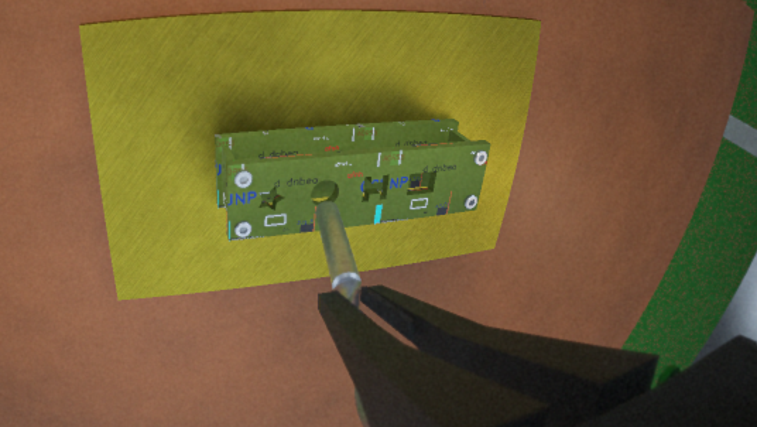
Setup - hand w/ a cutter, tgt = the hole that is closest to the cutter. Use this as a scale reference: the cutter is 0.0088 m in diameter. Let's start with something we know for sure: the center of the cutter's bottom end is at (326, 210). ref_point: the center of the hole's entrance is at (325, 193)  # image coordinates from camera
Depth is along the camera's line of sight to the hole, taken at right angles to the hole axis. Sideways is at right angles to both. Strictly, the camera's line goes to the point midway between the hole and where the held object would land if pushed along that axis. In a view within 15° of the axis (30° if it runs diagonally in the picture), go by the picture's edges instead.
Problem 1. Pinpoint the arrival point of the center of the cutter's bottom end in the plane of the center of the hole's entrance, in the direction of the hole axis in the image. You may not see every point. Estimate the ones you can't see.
(318, 197)
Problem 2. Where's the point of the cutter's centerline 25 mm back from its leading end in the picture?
(336, 247)
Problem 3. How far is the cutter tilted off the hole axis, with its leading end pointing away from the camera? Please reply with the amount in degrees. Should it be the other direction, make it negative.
8
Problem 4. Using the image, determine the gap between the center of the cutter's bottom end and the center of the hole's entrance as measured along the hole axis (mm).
9.9
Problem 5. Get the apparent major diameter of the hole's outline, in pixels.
30
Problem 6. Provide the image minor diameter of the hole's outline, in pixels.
24
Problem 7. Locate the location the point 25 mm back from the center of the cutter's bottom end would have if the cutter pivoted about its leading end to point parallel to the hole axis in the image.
(351, 248)
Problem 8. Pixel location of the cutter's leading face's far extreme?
(330, 217)
